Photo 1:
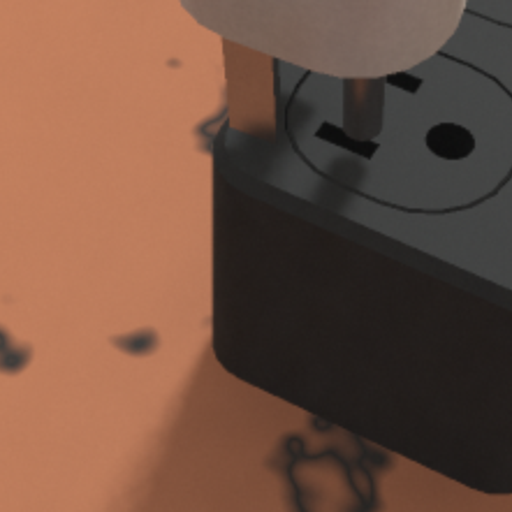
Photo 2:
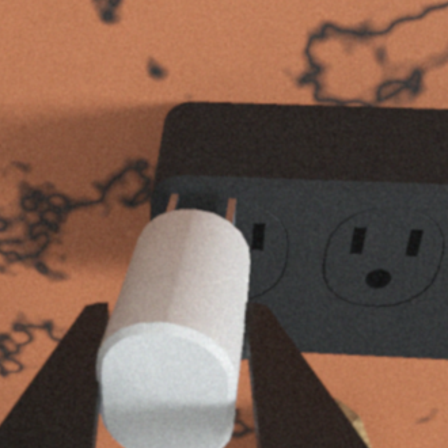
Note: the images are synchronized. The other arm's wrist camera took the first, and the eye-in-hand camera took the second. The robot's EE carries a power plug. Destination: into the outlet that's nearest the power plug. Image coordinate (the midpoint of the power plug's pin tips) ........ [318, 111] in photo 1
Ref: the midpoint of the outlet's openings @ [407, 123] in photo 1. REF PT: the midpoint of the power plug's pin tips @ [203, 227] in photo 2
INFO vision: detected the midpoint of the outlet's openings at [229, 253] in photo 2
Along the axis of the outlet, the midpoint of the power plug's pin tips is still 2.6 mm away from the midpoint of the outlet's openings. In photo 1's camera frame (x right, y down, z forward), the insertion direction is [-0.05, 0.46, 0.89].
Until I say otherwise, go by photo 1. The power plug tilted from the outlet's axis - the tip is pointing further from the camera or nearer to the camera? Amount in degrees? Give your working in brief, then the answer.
If it were straight, the power plug would be seen about 47° from end-on
It's seen about 44° from end-on
Its tail end leans 47 - 44 = 3° nearer to the camera, so its tip points further from the camera
Answer: further, 3 degrees
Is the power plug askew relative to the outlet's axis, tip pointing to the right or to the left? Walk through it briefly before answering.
Tip at [318, 111]
10 mm back along its center line: [318, 46]
If it were straight, that would be at [325, 43]
The difference has a component of 6.5 px to the left
At about 8.84 px/mm, that's 6.5 / 8.84 = 0.7 mm
Its tail end leans asin(0.7 / 10) = 4° that way, so its tip points to the right
Answer: right
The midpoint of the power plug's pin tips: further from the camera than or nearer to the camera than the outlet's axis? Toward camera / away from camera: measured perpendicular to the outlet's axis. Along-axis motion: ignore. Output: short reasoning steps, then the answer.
Photo 1: tip at [318, 111], outlet at [407, 123]
Photo 2: tip at [203, 227], outlet at [229, 253]
Let g be the gap along the axis, d the offset away from photo 1's camera, and s the offset to the right in photo 1
s ≈ -10.8 mm
In photo 1 it looks -0.4 mm out along the axis: 0.73 g + 0.68 d + 0.03 s = -0.4
In photo 2 it looks -6.1 mm across the axis (right is positive): 0.95 d + 0.31 s = -6.1
Solving: g = 2.6 mm, d = -2.9 mm
Answer: nearer
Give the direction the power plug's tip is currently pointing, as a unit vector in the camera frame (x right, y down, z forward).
[0.03, 0.41, 0.91]
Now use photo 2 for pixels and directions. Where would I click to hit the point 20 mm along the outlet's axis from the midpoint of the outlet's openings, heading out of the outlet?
[229, 310]
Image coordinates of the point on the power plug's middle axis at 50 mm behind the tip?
[167, 386]
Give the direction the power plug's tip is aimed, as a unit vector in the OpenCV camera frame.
[0.15, -0.53, 0.83]
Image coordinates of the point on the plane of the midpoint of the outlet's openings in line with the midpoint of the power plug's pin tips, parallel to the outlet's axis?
[203, 220]
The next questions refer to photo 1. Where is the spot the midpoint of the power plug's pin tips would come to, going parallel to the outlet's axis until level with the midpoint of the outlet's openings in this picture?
[317, 128]
